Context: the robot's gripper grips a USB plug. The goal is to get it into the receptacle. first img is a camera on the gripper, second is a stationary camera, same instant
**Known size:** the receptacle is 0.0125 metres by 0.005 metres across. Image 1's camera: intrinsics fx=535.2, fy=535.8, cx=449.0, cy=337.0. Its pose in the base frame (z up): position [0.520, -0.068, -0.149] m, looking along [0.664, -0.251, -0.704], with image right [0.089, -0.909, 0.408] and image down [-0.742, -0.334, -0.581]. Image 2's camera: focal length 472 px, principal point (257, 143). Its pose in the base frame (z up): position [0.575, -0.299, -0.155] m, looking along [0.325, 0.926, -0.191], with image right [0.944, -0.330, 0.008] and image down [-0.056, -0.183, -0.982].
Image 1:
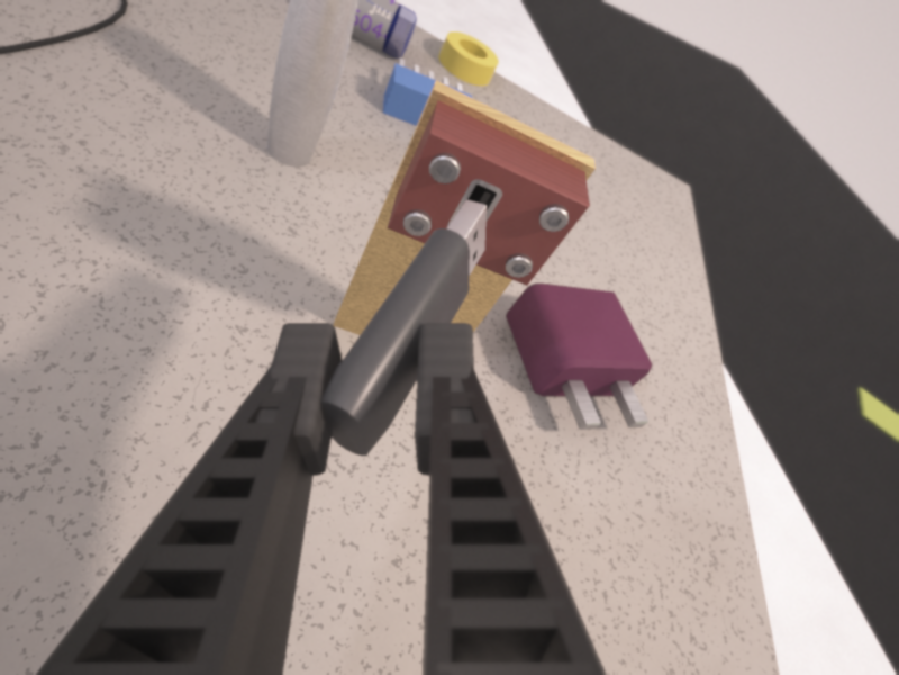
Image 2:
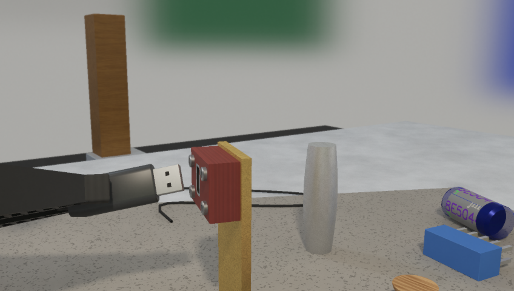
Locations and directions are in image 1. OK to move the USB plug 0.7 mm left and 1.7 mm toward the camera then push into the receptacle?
Not yet. That move goes the wrong way. Swing the USB plug's back end 19.3° right and 5.2° toward the camera, pivoting on its tip. Twist it 24.2° clockwise, as seen from its back end. Move the USB plug 0.7 mm left and 1.7 mm away from the camera. Then push it straight in.
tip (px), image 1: (475, 225)
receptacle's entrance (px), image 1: (474, 210)
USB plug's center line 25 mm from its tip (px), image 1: (421, 310)
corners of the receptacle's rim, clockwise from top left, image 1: (476, 183), (497, 192), (471, 235), (451, 226)
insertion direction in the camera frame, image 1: [0.09, -0.74, 0.66]
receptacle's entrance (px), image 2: (198, 179)
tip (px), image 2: (181, 177)
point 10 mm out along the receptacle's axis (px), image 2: (176, 181)
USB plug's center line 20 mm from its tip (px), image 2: (138, 186)
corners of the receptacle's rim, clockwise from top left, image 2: (196, 165), (199, 167), (199, 194), (197, 191)
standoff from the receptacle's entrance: 7.5 mm
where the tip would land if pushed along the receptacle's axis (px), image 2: (198, 176)
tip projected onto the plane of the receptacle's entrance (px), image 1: (477, 204)
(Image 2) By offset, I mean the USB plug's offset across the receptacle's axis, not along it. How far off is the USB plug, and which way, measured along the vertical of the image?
1.7 mm toward the top
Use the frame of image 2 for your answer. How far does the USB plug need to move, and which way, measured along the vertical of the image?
1.7 mm toward the bottom
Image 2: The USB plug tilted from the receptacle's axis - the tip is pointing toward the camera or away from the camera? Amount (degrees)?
18.8° toward
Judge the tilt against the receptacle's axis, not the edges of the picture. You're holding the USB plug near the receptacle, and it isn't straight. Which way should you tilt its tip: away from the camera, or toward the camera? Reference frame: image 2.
away
